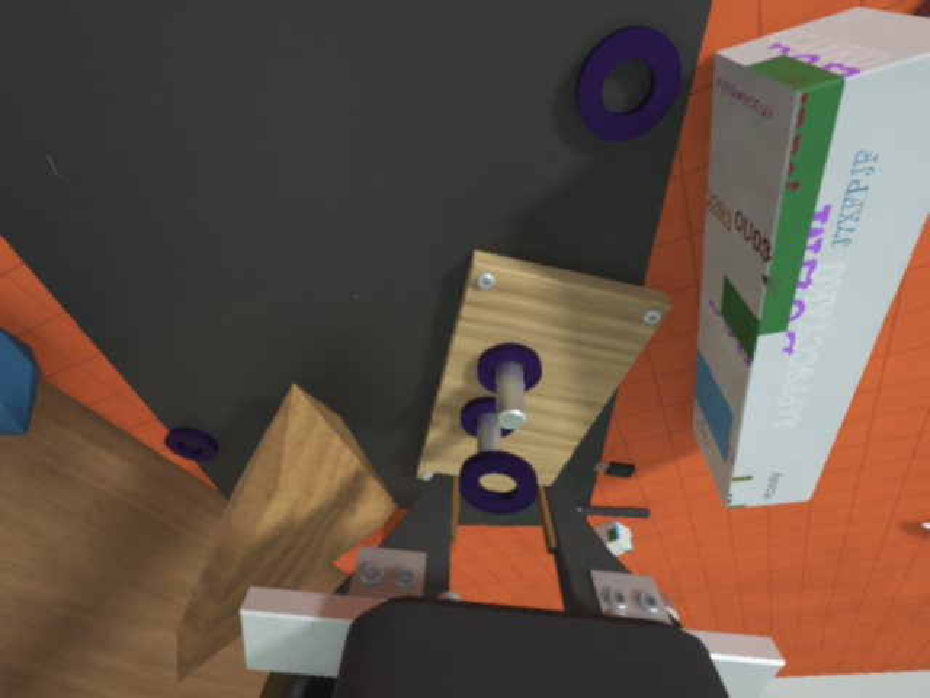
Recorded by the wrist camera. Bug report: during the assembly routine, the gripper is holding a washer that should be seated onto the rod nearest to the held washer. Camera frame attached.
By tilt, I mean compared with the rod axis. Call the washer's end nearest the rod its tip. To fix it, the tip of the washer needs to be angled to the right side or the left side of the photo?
It needs to be angled to the left side.
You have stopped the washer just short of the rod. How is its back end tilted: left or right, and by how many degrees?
Left, 5°
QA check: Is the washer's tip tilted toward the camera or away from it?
The tip is tilted 11° away from the camera.
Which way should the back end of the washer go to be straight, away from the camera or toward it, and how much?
Away from the camera, 11 degrees.
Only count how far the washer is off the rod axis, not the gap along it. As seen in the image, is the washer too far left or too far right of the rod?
Too far left
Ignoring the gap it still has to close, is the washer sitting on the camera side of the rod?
No
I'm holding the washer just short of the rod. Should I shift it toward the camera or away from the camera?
I should shift it toward the camera.
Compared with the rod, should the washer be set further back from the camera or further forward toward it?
Further forward
